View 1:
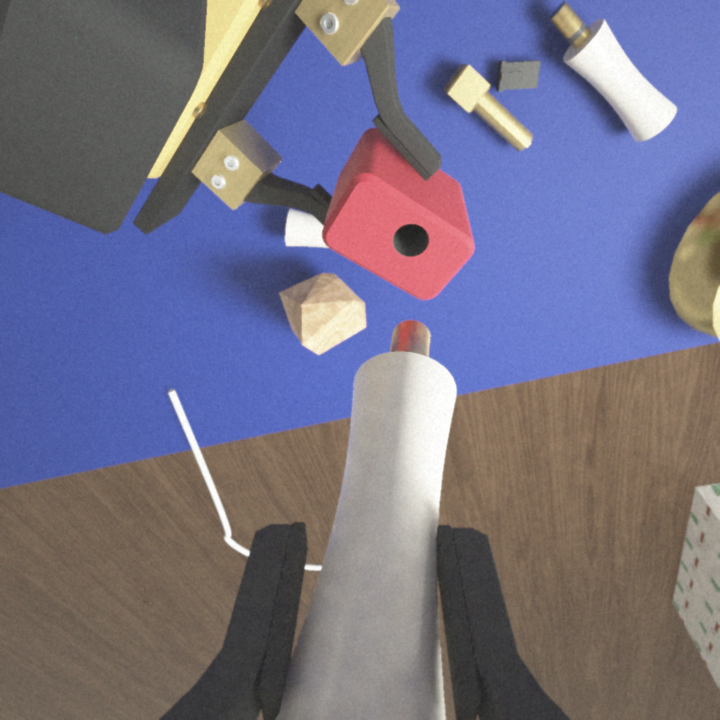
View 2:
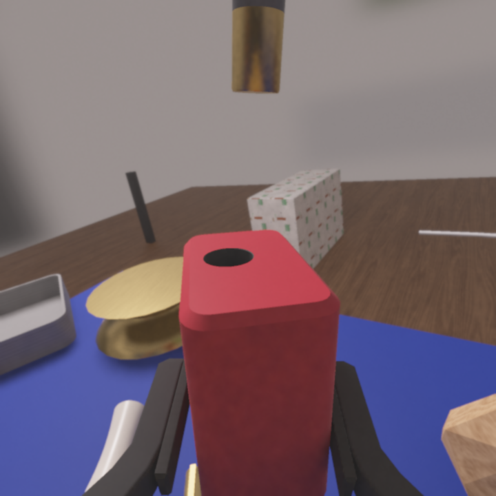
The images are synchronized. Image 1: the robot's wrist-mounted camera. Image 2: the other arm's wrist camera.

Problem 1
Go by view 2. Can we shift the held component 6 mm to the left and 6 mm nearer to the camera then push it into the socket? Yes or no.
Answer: No. Tilt the held component's tail end 3° to the left and 4° further from the camera, pivoting on its tip. Then make that move, and push it straight in.
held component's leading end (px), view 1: [411, 334]
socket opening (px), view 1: [410, 240]
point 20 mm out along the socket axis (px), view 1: [411, 280]
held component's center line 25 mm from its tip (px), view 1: [400, 414]
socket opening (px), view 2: [228, 256]
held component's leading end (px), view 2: [255, 92]
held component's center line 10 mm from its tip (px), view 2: [257, 27]
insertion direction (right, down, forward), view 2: [0.03, 0.94, 0.34]
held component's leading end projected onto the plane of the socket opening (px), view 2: [259, 245]
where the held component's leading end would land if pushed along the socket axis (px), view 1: [410, 268]
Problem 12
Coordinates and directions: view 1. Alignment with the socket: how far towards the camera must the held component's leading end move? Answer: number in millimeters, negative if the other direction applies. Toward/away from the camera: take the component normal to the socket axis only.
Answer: +9
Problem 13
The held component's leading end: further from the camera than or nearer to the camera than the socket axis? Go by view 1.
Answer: further
